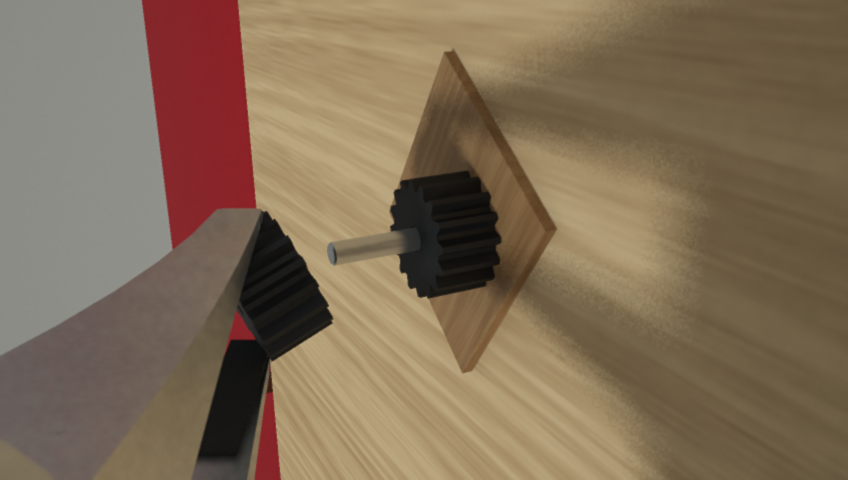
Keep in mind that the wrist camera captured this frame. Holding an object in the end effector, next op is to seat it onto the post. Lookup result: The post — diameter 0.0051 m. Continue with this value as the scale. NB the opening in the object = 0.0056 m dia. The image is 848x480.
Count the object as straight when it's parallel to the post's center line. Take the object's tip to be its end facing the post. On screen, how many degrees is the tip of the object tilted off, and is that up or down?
21°, up
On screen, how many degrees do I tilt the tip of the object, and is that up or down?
21°, down
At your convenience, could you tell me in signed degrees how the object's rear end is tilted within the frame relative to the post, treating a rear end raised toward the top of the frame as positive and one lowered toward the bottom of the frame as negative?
-21°
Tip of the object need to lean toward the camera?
No
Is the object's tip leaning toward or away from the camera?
It's leaning toward the camera.
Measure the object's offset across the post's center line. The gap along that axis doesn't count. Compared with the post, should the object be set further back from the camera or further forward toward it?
Further back
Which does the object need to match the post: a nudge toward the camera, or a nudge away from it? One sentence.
It needs a nudge away from the camera.
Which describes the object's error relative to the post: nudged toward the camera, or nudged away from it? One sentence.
It's nudged toward the camera.
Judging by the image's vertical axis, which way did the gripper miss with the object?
Down
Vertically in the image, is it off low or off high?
Low
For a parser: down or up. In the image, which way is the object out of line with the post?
down
